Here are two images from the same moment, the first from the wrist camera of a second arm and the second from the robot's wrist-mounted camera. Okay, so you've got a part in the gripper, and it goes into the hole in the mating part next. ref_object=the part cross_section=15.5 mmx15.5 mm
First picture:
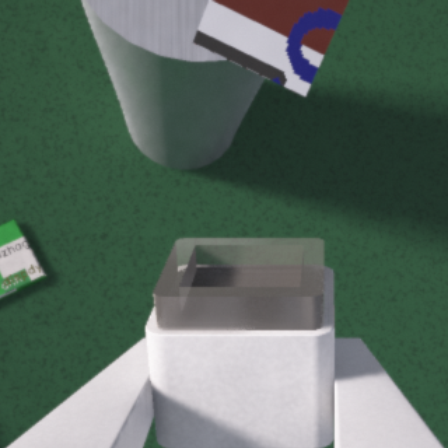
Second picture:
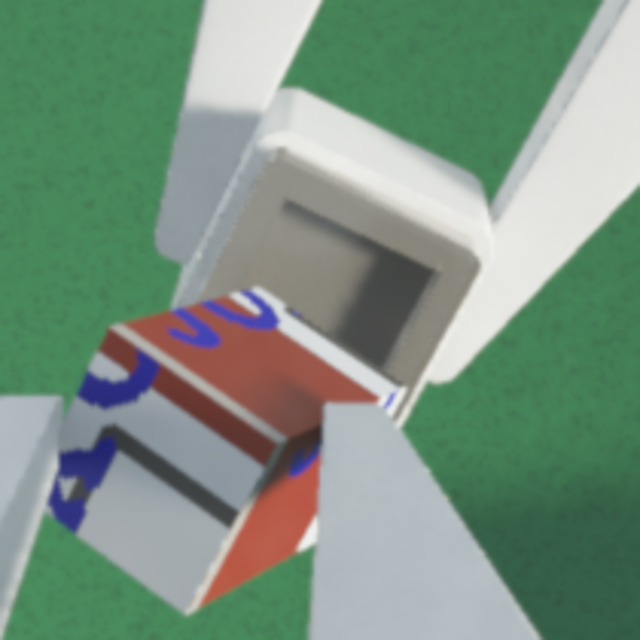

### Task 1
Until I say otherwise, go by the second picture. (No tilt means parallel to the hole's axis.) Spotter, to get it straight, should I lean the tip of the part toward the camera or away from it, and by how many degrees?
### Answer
Toward the camera, 10°
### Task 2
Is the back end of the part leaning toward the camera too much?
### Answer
Yes
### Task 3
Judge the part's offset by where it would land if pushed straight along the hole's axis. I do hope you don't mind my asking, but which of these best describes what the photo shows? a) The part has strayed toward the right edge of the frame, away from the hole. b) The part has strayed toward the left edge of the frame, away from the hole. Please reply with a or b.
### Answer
b
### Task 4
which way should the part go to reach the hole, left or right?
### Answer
right
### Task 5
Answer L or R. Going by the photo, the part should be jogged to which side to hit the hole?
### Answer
R
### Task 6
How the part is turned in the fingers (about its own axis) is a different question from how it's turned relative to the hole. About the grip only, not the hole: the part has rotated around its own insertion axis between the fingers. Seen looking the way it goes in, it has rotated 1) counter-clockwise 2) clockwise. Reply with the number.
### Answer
2
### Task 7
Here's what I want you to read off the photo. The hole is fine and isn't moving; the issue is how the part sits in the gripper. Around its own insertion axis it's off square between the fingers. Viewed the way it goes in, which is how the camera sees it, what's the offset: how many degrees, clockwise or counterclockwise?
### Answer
28 degrees clockwise
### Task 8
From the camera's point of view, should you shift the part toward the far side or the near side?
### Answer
The far side
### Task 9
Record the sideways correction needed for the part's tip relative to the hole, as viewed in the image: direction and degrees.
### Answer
Left, 23°
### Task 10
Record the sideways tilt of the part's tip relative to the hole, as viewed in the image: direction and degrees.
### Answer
Right, 23°
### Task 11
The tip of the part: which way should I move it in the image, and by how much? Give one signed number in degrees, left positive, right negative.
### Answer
23°
